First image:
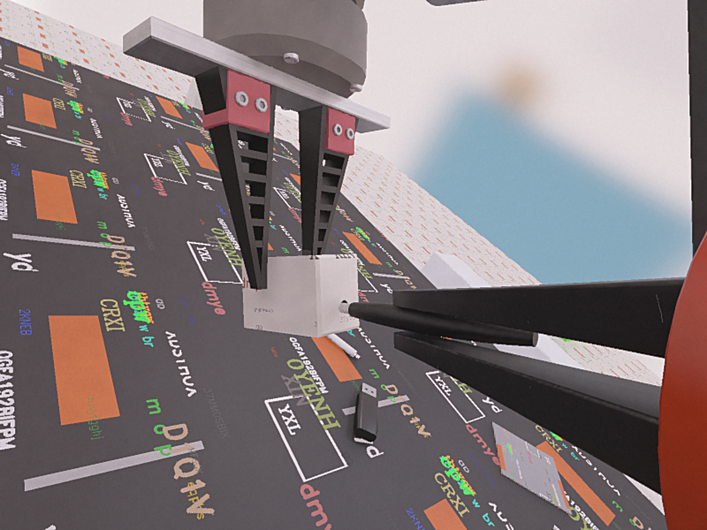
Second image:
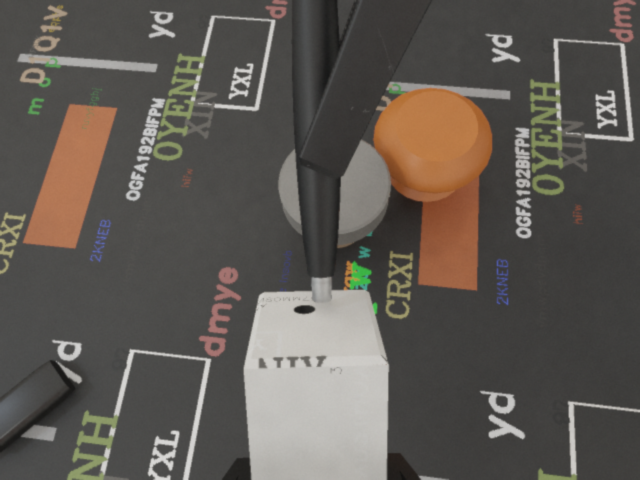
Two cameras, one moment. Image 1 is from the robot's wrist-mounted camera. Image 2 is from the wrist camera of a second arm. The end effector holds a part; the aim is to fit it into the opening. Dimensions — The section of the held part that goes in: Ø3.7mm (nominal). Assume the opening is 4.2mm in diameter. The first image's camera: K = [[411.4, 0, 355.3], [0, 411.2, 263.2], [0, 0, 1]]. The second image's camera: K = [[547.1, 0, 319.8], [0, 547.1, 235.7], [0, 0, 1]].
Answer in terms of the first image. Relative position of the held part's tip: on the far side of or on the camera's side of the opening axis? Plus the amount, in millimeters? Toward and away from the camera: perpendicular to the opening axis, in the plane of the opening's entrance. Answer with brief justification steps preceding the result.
The first image: tip at [341, 307], opening at [344, 305]
The second image: tip at [321, 299], opening at [304, 309]
Let g be the gap along the axis, d the offset away from the first image's camera, and s the offset downward in the first image
s ≈ 0.8 mm
In the first image it looks -0.8 mm out along the axis: 0.76 g + 0.65 d = -0.8
In the second image it looks 3.3 mm across the axis (right is positive): -0.98 d + 0.18 s = 3.3
Solving: g = 1.7 mm, d = -3.2 mm
=> camera's side, 3.2 mm
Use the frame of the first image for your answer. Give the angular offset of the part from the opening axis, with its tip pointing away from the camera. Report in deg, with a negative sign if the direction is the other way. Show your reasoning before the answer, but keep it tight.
Tip at [341, 307]
50 mm back along its center line: [475, 328]
If it were straight, that would be at [475, 317]
The difference has a component of 0.8 px away from the camera
At about 1.45 px/mm, that's 0.8 / 1.45 = 0.6 mm
Its back end leans asin(0.6 / 50) = 1° that way, so its tip points towards the camera
=> -1
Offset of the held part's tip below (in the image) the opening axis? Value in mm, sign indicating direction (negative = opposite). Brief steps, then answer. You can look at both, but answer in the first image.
Tip at [341, 307], opening at [344, 305]
Gap along the axis ≈ 1.7 mm
Pushed straight in, it lands at [338, 307]
Its miss has a component of 2.3 px down in the image
Scale that way ≈ 2.76 px/mm
Offset = 2.3 / 2.76 = 0.8 mm
=> 0.8
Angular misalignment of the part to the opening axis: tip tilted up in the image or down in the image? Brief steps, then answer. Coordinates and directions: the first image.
Tip at [341, 307]
50 mm back along its center line: [475, 328]
If it were straight, that would be at [475, 317]
The difference has a component of 11.1 px down in the image
At about 3.58 px/mm, that's 11.1 / 3.58 = 3.1 mm
Its back end leans asin(3.1 / 50) = 4° that way, so its tip points up in the image
=> up
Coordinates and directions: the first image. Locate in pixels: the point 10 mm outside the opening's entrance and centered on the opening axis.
[365, 307]
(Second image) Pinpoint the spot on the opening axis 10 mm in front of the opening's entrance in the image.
[302, 259]
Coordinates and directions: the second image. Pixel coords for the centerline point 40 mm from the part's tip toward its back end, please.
[316, 77]
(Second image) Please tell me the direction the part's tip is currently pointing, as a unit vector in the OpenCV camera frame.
[0.02, 0.97, 0.24]
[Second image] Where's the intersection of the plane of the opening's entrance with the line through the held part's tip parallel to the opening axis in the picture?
[322, 308]
